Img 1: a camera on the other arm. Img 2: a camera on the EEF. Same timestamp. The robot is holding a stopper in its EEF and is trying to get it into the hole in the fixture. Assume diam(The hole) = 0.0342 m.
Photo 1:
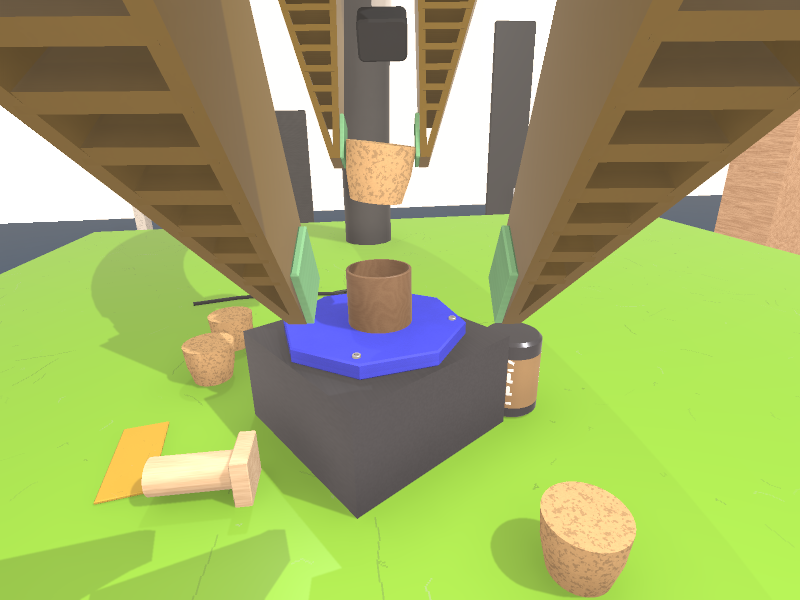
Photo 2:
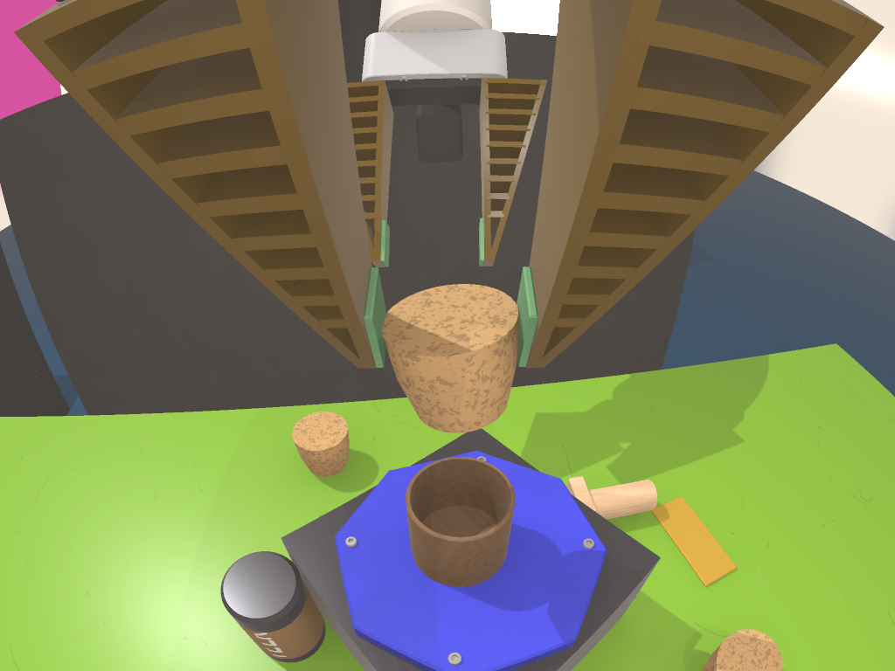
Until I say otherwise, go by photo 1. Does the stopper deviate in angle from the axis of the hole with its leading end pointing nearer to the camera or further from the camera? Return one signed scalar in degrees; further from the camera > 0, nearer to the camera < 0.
-0.1
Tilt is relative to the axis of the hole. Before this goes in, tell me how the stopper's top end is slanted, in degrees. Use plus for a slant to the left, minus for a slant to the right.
-7.1°
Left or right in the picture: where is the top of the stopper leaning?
Right
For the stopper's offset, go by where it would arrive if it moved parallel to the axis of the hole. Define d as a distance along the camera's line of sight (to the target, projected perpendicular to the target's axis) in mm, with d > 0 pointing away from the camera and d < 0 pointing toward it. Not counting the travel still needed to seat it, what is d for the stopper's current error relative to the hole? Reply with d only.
-4.9
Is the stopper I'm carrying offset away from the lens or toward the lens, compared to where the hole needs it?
It's offset toward the lens.
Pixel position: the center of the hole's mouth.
(378, 267)
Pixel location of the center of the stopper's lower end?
(376, 200)
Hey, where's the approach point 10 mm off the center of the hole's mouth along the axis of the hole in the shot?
(378, 250)
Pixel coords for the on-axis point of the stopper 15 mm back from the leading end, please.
(378, 170)
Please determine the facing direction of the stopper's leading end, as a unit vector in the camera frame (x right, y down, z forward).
[-0.11, 0.94, 0.33]
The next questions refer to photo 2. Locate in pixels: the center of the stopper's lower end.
(461, 400)
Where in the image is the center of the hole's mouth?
(460, 495)
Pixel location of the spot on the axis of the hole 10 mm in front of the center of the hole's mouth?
(460, 476)
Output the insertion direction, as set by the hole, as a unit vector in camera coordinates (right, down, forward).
[0.01, 0.85, 0.53]
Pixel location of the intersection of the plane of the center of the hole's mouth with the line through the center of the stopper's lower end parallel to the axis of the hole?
(460, 484)
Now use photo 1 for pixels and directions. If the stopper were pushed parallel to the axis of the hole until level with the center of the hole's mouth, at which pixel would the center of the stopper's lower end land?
(378, 270)
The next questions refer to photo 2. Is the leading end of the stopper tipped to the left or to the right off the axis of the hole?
Right
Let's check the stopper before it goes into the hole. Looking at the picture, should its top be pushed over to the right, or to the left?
Right
